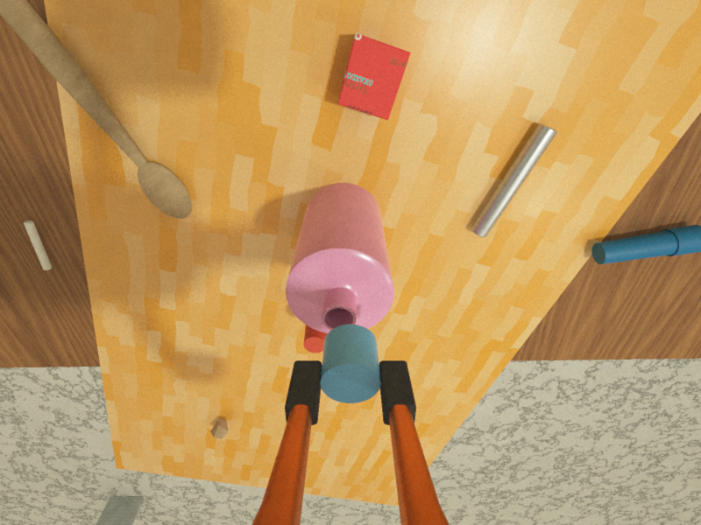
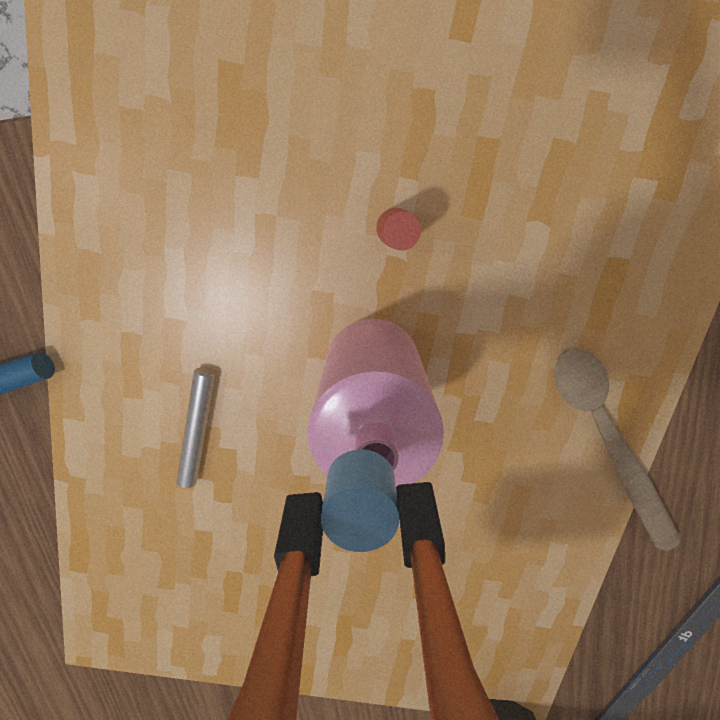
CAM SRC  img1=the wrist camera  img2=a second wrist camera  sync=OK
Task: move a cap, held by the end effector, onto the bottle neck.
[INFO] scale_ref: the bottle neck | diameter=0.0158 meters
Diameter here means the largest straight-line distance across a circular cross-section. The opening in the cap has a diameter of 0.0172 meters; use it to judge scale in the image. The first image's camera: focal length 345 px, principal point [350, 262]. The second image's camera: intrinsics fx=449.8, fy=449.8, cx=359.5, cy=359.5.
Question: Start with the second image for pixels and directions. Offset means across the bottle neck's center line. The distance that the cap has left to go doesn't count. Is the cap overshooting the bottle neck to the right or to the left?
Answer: left
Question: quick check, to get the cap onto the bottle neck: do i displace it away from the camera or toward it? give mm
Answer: away from the camera, 0.7 mm
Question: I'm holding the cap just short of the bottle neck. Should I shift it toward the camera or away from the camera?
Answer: I should shift it away from the camera.
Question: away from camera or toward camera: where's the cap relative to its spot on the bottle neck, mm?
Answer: toward camera, 0.7 mm
